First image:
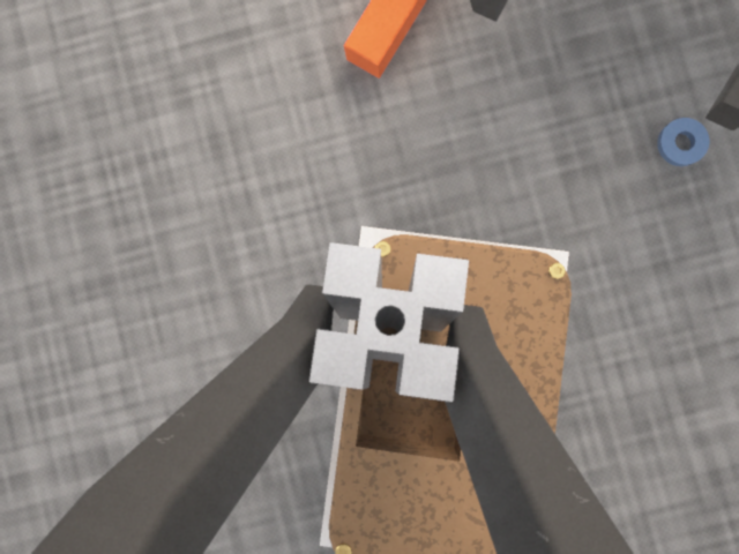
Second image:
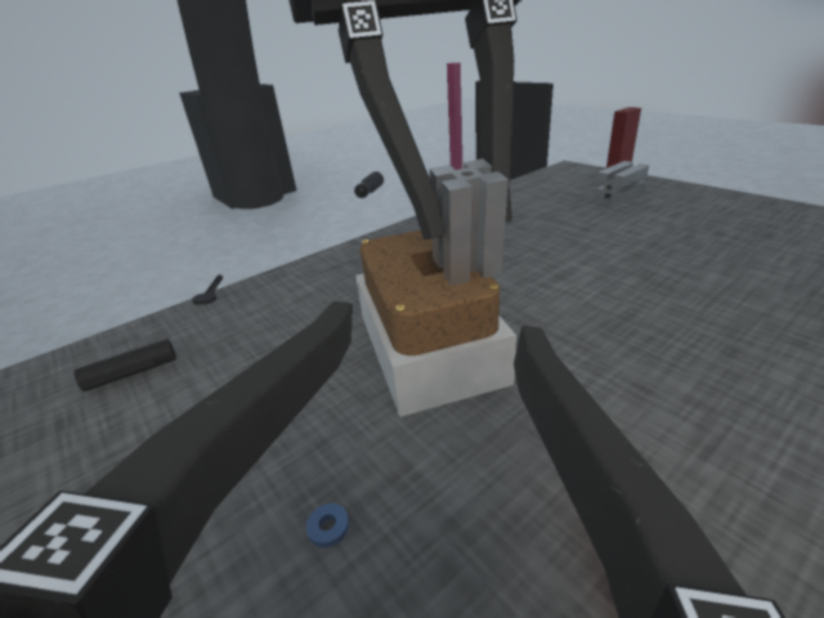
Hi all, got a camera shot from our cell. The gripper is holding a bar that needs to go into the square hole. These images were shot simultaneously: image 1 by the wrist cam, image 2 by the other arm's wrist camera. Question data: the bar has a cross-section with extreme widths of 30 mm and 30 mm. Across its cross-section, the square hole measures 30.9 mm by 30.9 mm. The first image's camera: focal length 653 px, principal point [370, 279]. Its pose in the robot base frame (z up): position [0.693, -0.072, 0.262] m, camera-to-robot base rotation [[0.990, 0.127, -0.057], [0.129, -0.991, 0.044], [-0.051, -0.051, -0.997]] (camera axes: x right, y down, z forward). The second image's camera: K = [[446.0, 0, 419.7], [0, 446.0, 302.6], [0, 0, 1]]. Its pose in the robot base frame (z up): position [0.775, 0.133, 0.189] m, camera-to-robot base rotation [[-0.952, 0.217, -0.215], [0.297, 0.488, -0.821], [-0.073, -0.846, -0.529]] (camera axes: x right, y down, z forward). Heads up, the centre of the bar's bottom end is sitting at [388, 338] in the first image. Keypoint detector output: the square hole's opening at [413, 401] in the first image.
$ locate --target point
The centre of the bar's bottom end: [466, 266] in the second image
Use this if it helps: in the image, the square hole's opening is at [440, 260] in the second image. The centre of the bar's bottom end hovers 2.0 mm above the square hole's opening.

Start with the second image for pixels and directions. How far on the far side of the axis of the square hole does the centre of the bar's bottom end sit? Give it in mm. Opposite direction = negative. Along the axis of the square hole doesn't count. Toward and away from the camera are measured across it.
-13.3

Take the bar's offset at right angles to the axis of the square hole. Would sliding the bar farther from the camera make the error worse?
No

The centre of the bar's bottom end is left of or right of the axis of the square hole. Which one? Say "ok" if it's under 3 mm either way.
Right

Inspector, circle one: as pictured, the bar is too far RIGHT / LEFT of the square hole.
Right

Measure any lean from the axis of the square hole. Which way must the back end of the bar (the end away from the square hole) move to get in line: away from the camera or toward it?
Away from the camera

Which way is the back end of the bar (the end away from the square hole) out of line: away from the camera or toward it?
Toward it

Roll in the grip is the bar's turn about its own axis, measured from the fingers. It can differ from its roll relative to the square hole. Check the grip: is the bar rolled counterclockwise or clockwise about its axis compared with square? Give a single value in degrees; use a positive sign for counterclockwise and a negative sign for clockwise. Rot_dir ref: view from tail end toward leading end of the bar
0

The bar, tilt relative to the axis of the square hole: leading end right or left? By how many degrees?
Left, 1°
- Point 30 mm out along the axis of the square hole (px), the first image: [415, 418]
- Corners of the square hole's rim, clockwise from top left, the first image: [368, 343], [472, 356], [459, 461], [355, 446]
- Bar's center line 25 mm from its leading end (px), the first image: [389, 331]
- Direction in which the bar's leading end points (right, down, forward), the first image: [0.02, 0.16, 0.99]
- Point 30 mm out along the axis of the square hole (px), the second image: [437, 212]
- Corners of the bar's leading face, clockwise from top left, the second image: [432, 258], [479, 248], [501, 274], [450, 286]
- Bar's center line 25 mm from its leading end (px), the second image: [466, 227]
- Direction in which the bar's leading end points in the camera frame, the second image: [0.05, 0.78, 0.62]
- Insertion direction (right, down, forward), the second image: [0.07, 0.85, 0.53]
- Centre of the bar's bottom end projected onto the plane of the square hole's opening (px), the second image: [466, 269]
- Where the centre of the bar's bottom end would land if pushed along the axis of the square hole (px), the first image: [389, 338]

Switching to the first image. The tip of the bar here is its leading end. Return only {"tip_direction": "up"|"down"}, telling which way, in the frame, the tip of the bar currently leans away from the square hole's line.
{"tip_direction": "down"}

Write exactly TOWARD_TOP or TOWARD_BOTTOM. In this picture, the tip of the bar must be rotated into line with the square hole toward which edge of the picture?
TOWARD_TOP

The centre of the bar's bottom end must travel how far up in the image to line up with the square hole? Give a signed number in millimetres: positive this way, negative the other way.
-18.8
